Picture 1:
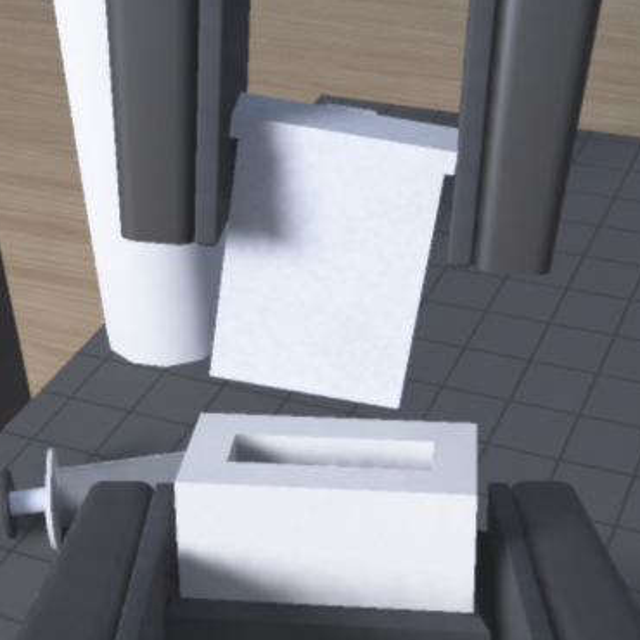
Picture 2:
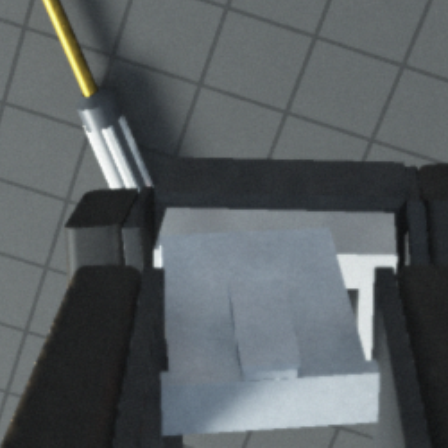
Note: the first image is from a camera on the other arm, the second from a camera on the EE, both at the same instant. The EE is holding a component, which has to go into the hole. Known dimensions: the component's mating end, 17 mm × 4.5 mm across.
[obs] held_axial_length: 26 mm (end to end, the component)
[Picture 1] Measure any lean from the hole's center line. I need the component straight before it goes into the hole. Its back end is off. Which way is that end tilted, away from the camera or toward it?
Toward the camera.
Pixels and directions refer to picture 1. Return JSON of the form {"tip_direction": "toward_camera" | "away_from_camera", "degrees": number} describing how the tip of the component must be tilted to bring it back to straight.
{"tip_direction": "toward_camera", "degrees": 7}
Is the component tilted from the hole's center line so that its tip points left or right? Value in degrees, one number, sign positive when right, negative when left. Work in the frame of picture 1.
-8
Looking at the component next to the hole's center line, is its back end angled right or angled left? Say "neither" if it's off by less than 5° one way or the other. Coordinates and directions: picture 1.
right
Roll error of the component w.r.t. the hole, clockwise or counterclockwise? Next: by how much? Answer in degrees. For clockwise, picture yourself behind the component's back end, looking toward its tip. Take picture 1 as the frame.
0°
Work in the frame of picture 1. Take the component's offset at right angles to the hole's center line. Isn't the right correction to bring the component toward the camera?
Yes
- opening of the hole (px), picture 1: [331, 451]
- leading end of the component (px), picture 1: [306, 380]
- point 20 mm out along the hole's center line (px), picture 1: [329, 234]
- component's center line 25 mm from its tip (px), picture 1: [346, 128]
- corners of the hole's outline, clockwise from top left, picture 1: [235, 434], [433, 442], [431, 470], [226, 461]
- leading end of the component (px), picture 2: [244, 249]
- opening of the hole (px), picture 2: [274, 308]
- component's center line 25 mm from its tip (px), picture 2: [270, 399]
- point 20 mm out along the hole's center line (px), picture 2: [263, 407]
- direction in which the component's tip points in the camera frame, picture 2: [-0.13, -0.37, 0.92]
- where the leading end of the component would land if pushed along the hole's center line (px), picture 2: [246, 238]
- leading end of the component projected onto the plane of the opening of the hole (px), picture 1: [306, 409]
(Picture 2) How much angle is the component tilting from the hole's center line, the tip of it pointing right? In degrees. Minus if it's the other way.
-10
